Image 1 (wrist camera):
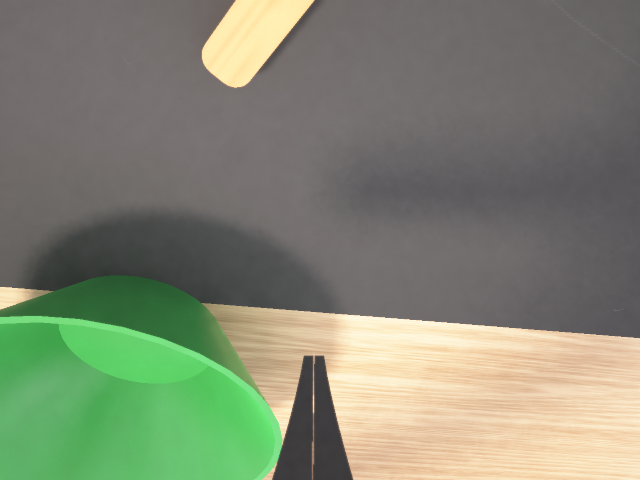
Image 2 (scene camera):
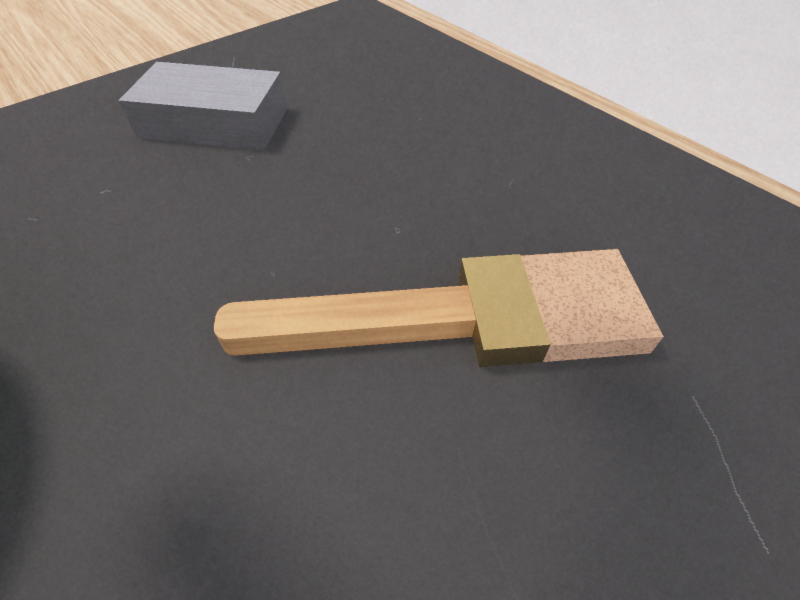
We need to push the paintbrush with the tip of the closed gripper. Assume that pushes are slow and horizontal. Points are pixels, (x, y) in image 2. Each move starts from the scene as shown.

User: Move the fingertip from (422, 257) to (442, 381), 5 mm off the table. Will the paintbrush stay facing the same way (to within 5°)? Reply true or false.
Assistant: false

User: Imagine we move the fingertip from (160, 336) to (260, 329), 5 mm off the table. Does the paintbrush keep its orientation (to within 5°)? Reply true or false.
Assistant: true

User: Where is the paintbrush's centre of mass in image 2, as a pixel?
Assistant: (473, 310)

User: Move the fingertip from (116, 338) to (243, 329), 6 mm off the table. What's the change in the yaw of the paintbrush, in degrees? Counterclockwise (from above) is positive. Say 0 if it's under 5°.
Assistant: 0

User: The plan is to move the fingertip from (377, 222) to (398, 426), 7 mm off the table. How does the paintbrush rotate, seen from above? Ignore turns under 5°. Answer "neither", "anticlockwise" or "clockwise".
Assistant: anticlockwise

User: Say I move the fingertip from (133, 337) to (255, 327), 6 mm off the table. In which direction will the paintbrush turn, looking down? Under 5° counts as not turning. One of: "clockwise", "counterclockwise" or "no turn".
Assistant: no turn
